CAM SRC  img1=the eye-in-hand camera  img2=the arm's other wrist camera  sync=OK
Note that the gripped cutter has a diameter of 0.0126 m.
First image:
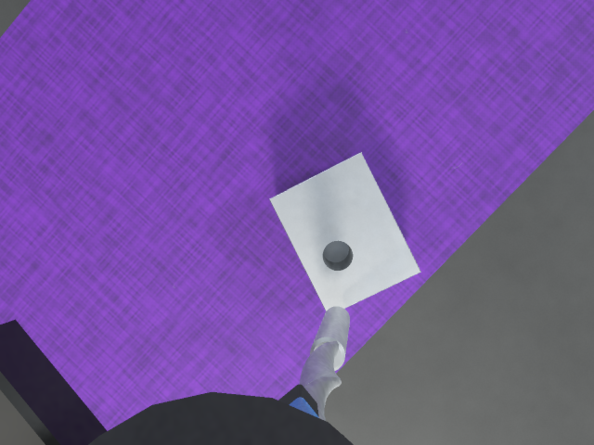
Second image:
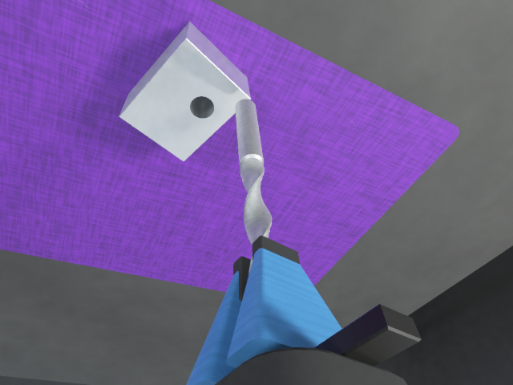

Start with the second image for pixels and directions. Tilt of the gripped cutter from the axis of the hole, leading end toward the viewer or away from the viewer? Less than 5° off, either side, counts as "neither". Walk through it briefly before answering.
Leading end at (245, 106)
50 mm back along its center line: (251, 161)
If it were straight, that would be at (251, 152)
The difference has a component of 9.3 px away from the viewer
At about 1.61 px/mm, that's 9.3 / 1.61 = 5.8 mm
Its rear end leans asin(5.8 / 50) = 7° that way, so its leading end points toward the viewer
So: toward
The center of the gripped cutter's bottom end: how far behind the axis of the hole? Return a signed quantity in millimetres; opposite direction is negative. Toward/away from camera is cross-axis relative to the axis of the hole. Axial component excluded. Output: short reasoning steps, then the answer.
Leading end at (245, 106), hole at (202, 107)
Gap along the axis ≈ 15.9 mm
Pushed straight in, it lands at (243, 95)
Its miss has a component of 11.6 px toward the viewer
Scale that way ≈ 1.42 px/mm
Offset = 11.6 / 1.42 = 8.2 mm
So: -8.2
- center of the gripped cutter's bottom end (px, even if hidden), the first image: (337, 318)
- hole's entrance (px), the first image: (337, 255)
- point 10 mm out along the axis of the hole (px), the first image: (338, 258)
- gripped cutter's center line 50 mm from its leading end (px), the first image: (327, 353)
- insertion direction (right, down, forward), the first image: [0.06, -0.05, 1.00]
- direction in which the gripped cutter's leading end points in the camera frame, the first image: [0.17, -0.01, 0.99]
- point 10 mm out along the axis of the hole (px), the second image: (201, 114)
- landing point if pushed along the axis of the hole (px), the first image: (335, 309)
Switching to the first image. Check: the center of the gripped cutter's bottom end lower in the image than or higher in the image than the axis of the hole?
lower
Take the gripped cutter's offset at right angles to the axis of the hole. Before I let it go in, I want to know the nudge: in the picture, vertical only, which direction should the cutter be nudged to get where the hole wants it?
Up
